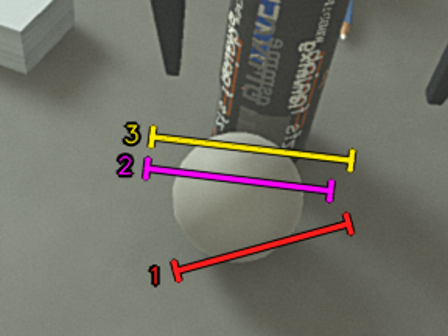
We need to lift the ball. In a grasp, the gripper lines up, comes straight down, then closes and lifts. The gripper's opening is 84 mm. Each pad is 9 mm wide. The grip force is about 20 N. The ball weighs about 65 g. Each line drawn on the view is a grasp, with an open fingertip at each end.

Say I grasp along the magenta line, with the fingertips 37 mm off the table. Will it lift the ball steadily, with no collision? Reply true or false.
true
